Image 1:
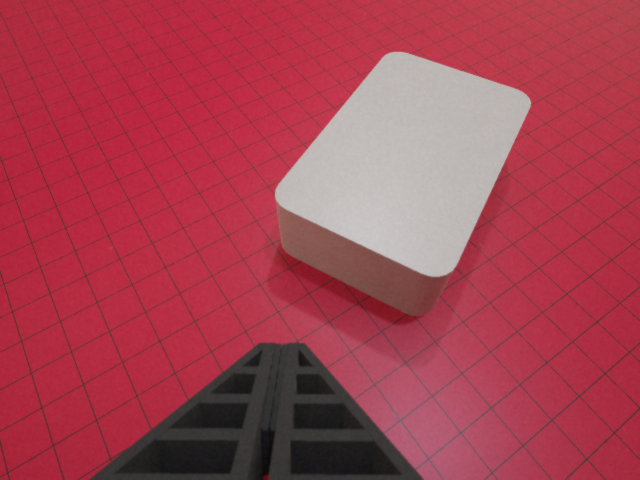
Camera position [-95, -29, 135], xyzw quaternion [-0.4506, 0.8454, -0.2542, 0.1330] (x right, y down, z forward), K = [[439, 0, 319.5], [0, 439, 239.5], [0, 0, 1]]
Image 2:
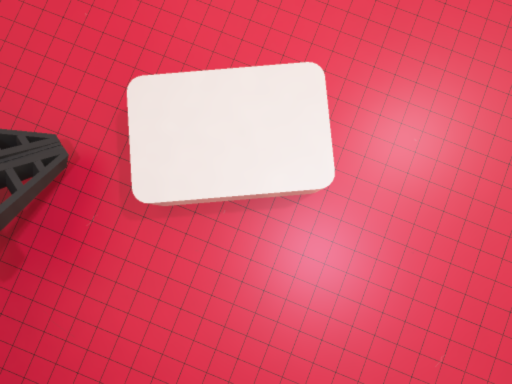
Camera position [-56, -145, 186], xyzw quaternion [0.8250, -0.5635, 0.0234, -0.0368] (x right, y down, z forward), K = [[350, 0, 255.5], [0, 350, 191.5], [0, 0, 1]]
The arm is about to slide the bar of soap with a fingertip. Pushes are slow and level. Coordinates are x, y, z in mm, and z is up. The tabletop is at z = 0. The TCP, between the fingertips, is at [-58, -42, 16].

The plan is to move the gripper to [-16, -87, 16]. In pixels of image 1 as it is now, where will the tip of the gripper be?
[331, 194]

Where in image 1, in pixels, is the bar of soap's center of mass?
[406, 169]

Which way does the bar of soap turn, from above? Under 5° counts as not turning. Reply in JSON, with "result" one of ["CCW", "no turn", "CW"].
{"result": "CW"}

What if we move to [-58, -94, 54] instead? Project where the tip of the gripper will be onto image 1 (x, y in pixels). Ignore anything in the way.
[458, 192]
